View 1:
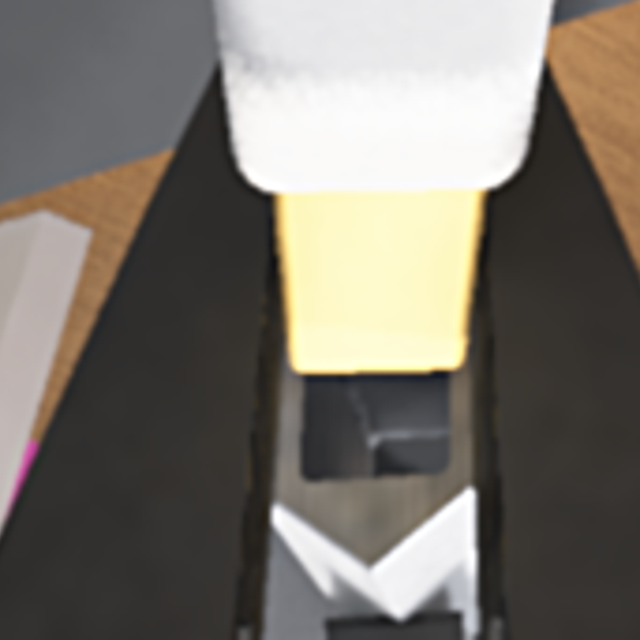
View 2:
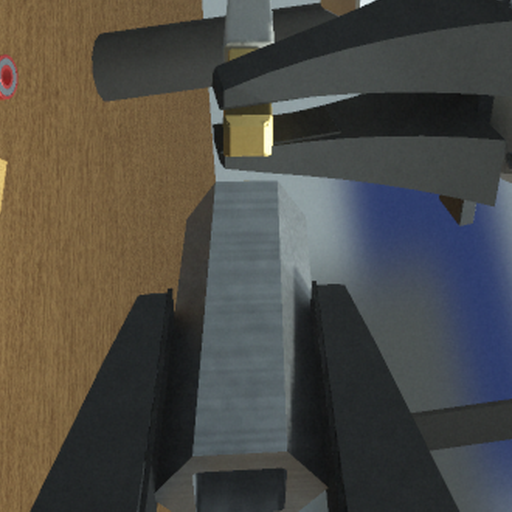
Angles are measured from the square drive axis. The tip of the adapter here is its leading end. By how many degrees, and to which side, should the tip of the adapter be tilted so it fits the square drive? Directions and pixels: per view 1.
8° to the right
